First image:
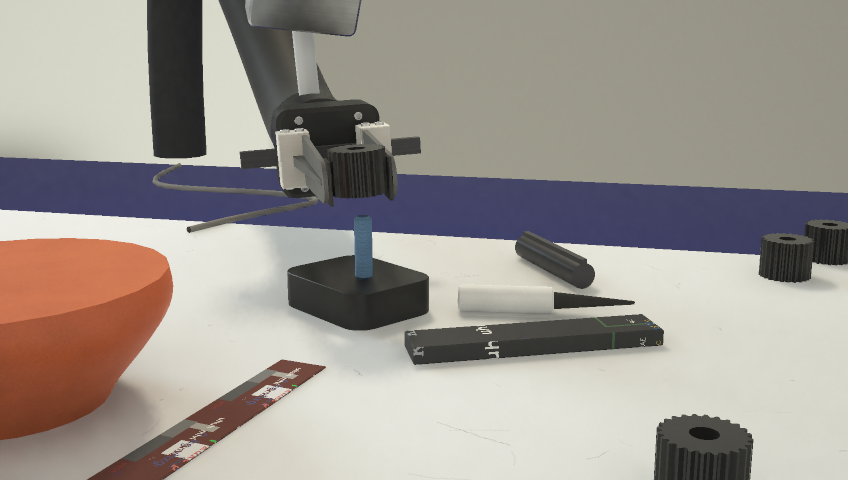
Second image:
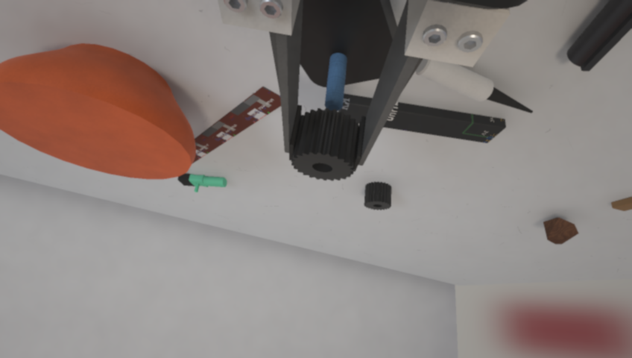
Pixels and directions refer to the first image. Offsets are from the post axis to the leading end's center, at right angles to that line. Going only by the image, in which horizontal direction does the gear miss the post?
Leftward
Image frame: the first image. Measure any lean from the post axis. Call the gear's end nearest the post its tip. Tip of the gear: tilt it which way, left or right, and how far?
3° to the left
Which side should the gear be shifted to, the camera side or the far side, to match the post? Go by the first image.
The camera side, 1.9 mm.
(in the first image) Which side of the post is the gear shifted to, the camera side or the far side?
The far side, 1.9 mm.
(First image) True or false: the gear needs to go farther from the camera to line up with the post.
False
